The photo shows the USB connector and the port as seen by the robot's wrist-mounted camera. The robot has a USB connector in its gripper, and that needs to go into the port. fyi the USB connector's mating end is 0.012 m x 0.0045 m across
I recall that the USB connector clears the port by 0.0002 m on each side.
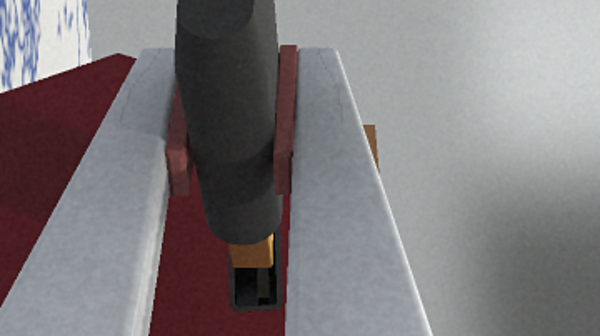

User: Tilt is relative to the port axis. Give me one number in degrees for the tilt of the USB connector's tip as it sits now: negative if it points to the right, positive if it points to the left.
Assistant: -3°

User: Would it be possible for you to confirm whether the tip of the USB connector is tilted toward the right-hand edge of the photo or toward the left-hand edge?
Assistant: It is tilted toward the right-hand edge.

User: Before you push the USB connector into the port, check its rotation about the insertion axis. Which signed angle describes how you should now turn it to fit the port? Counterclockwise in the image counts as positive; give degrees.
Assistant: +3°

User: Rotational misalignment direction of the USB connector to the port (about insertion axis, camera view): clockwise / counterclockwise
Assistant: clockwise

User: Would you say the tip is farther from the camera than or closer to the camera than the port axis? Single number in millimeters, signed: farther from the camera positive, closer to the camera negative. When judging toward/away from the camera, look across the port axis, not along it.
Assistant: 0.0

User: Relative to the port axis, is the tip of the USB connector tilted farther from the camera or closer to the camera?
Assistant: Farther

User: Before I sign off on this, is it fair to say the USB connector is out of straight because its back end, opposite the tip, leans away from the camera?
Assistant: No

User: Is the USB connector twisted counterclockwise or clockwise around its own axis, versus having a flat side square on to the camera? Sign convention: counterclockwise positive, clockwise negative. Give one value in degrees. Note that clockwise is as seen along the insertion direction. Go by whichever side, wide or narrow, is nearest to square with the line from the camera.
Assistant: -9
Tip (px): [253, 220]
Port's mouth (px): [255, 258]
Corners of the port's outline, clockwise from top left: [233, 213], [274, 212], [277, 305], [234, 306]
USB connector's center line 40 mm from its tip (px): [225, 18]
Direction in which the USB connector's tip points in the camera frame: [-0.04, 0.53, 0.85]
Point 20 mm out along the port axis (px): [252, 173]
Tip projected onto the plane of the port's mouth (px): [255, 258]
